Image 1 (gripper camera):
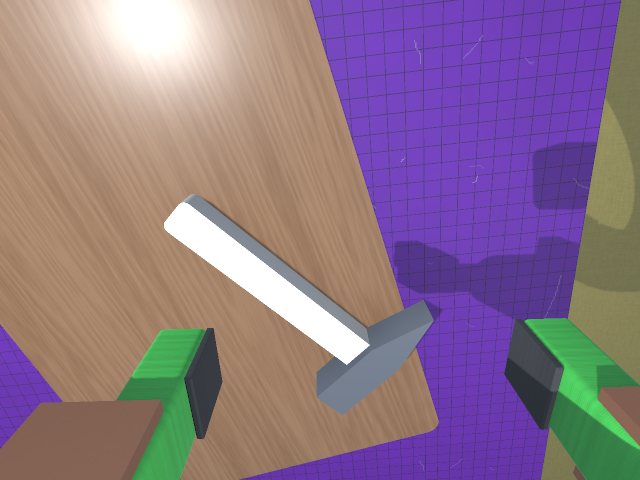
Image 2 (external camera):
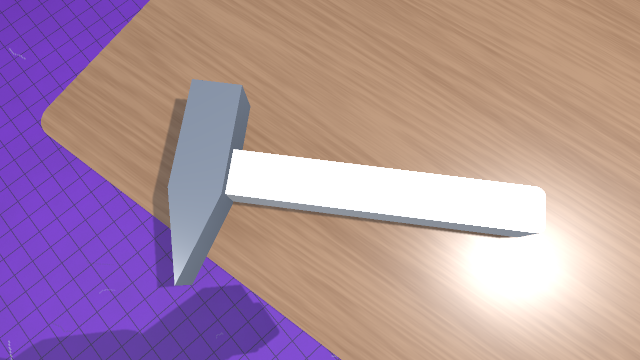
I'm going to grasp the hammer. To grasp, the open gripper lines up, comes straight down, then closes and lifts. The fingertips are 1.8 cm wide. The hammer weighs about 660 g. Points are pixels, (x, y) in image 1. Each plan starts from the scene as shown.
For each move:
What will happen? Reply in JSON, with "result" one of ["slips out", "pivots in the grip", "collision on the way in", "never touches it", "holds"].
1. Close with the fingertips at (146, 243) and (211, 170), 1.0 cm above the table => {"result": "pivots in the grip"}
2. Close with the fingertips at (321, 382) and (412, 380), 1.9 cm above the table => {"result": "collision on the way in"}
